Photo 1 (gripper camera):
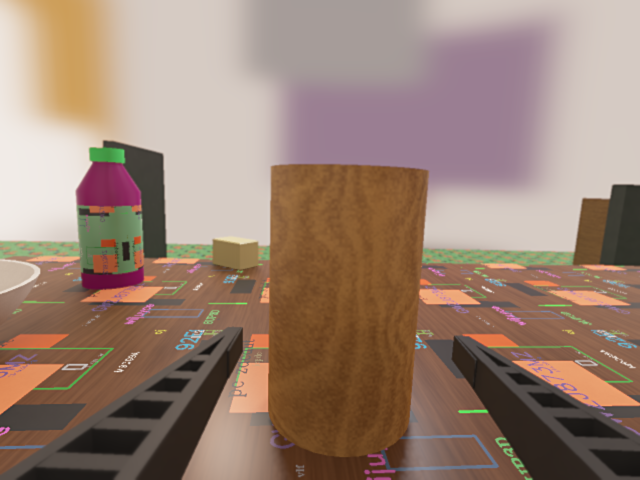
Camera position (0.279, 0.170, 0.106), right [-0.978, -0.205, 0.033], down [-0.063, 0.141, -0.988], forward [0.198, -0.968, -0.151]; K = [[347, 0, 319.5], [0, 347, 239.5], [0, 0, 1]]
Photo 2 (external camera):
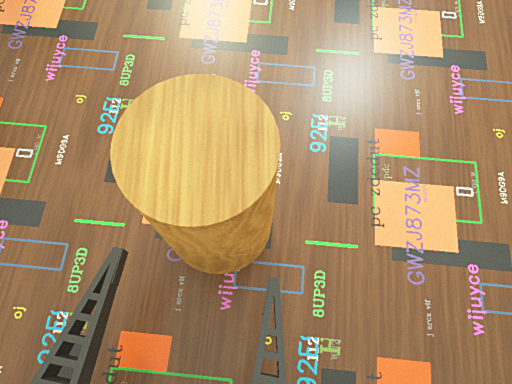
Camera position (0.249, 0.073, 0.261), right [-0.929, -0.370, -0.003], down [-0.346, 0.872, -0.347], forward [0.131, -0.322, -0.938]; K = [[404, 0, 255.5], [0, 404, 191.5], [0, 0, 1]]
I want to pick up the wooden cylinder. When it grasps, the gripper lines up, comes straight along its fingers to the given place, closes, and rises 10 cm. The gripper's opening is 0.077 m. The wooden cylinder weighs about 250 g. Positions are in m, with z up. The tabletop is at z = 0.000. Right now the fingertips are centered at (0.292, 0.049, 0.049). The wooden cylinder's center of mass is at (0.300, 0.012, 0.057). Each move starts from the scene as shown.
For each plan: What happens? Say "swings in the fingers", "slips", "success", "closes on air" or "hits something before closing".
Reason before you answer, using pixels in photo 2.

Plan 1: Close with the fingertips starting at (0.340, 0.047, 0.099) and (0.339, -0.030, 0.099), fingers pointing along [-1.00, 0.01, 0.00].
Open fingertips: (80, 196) and (162, 59)
Their height above the table: 0.099 m
Way in: clear.
Between the pads: nothing. They close 0.006 m short of it.
Answer: closes on air

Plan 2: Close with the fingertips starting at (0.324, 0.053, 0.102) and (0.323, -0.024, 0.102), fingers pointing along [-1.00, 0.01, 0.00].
Open fingertips: (104, 220) and (186, 75)
Their height above the table: 0.102 m
Way in: clear.
The fingers overlap it by 0.010 m from their tips.
They meet a corner or a slope.
That's too steep for friction to hold.
Answer: slips
